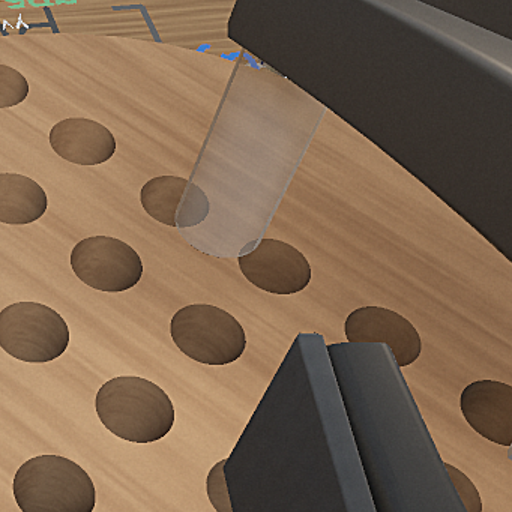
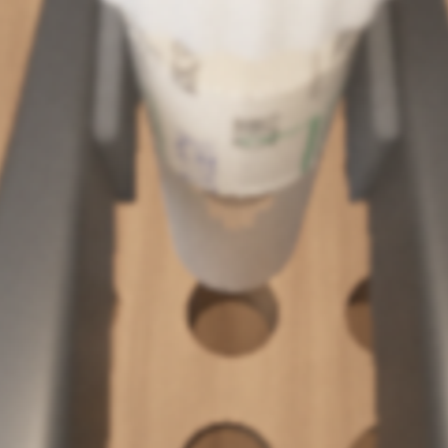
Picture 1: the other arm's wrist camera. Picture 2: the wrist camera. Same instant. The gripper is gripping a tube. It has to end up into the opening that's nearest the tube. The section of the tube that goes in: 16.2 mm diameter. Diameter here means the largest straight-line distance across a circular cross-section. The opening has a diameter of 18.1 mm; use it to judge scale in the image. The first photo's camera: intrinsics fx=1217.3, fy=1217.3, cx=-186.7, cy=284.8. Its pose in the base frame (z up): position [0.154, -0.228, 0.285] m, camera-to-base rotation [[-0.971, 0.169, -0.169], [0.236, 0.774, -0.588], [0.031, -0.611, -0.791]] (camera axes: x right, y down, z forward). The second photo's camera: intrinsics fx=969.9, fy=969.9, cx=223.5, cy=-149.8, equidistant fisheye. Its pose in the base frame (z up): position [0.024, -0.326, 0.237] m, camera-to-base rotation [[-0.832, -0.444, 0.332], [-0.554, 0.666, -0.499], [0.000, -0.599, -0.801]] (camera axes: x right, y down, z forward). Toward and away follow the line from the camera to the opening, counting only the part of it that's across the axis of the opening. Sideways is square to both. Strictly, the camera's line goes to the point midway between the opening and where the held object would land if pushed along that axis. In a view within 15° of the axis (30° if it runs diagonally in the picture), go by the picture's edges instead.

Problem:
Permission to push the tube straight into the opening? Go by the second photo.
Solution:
Yes. It's lined up and straight, so guide it straight in.
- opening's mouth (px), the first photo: (134, 408)
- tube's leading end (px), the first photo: (216, 227)
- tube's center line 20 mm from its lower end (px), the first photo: (250, 153)
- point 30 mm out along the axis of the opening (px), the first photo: (169, 332)
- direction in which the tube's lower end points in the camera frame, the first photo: [-0.03, 0.61, 0.79]
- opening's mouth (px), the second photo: (232, 312)
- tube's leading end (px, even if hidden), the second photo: (234, 231)
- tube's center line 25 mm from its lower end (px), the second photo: (237, 172)
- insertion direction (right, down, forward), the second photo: [0.00, 0.60, 0.80]
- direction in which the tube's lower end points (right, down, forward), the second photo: [0.00, 0.60, 0.80]
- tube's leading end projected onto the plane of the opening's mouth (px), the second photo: (231, 312)
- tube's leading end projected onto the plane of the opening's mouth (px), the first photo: (134, 409)
